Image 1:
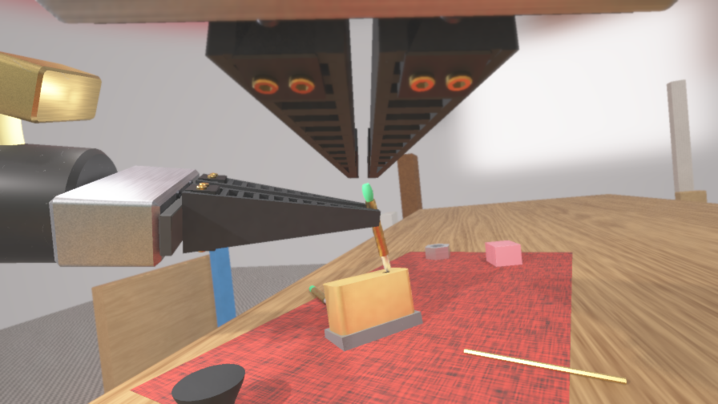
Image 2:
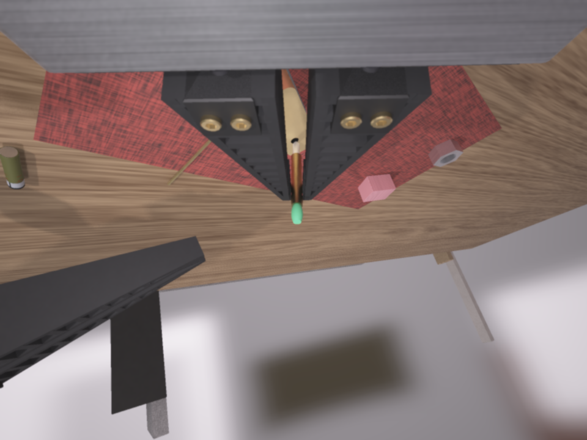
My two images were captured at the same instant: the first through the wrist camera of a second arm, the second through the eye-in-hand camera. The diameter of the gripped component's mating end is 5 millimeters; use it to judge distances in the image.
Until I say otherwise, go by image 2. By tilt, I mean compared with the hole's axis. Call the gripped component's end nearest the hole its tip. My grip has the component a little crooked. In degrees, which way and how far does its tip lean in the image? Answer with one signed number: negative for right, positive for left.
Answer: -15°

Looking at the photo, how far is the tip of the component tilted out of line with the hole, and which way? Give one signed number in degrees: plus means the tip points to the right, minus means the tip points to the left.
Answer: 15°

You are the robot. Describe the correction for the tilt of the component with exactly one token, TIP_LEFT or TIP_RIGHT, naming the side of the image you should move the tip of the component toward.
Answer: TIP_LEFT

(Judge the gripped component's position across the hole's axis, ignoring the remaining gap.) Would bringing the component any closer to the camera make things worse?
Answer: No

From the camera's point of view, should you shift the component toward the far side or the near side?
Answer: The near side

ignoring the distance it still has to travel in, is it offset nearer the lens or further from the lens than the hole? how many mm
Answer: further from the lens, 2.3 mm

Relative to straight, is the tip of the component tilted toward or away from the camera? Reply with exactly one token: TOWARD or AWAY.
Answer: AWAY

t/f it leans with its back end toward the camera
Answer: true

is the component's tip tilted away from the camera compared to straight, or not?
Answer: yes
